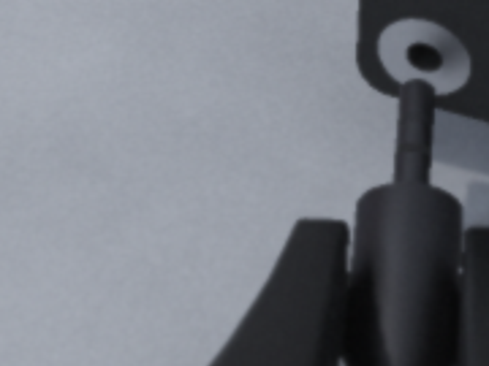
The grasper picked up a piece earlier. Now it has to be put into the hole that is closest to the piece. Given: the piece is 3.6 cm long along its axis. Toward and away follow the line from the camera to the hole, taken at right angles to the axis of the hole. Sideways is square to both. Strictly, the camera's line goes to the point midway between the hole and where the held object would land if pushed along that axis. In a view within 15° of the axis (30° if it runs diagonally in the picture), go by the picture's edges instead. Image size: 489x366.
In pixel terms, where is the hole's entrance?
[424, 57]
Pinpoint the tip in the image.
[417, 85]
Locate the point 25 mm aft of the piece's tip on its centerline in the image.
[402, 318]
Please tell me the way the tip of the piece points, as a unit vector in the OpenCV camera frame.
[0.02, -0.79, 0.61]
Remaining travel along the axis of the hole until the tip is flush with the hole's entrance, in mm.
2.2 mm
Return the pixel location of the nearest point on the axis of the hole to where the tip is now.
[417, 71]
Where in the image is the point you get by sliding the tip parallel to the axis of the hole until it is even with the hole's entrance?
[424, 71]
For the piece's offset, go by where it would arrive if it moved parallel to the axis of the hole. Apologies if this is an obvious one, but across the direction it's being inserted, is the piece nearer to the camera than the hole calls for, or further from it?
further
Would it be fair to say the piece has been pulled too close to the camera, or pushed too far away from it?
pushed
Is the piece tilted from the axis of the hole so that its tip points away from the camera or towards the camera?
Towards
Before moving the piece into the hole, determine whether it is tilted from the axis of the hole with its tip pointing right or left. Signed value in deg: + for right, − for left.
-18
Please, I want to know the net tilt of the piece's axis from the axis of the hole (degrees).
19 deg
